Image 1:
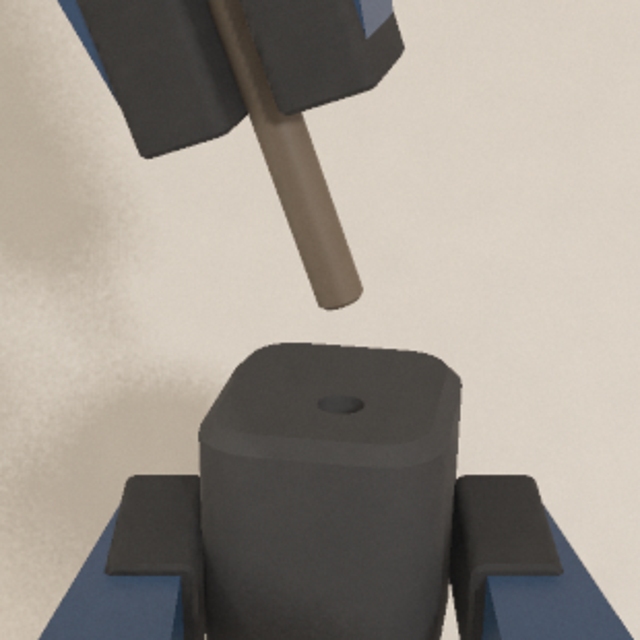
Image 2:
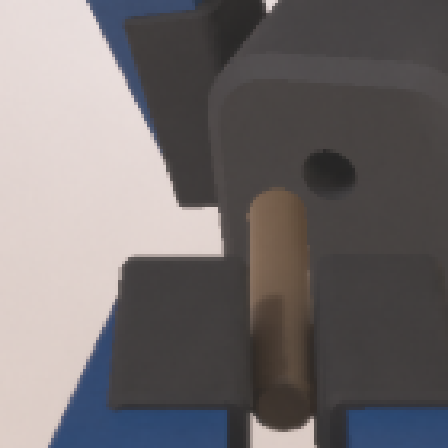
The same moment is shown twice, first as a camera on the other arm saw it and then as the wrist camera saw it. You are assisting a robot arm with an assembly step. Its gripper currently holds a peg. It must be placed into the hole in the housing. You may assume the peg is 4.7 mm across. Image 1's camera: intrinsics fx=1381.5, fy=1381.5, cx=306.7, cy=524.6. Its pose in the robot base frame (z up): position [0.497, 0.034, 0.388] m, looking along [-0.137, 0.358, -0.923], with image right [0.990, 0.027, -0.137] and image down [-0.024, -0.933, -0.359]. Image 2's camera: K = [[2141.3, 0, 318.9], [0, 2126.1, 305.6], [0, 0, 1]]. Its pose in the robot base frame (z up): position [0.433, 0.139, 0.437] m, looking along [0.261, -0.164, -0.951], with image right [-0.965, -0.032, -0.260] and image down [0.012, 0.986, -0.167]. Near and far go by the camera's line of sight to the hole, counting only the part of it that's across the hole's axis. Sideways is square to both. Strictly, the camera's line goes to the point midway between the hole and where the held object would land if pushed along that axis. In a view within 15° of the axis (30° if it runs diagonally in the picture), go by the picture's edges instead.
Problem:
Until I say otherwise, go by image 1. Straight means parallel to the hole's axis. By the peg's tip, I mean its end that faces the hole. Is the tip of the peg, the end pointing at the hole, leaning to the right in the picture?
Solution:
Yes
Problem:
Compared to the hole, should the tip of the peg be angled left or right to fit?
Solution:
Left.
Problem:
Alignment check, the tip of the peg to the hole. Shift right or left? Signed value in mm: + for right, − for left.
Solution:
0
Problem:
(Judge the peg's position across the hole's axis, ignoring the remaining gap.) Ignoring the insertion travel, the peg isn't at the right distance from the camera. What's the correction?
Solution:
Move it farther from the camera.
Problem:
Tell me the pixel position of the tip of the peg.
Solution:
(342, 301)
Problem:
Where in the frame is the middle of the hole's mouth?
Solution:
(340, 404)
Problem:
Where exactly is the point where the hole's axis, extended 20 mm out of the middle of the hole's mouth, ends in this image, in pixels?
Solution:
(344, 214)
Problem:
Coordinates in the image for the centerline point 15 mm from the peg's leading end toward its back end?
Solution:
(290, 155)
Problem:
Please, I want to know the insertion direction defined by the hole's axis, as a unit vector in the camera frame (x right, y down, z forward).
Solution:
[-0.01, 0.88, 0.47]
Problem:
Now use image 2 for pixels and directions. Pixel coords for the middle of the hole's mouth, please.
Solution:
(329, 175)
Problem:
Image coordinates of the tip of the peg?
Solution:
(277, 212)
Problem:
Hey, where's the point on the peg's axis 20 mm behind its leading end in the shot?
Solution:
(281, 332)
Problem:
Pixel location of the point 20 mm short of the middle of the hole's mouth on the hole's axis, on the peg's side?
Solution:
(254, 291)
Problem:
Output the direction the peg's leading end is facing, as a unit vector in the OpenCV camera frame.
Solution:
[-0.03, -0.49, 0.87]
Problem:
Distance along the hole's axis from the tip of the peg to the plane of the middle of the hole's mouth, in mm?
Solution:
12 mm
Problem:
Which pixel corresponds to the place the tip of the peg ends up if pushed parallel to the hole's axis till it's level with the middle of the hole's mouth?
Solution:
(322, 145)
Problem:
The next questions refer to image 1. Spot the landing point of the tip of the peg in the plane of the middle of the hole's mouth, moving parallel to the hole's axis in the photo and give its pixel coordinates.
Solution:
(340, 416)
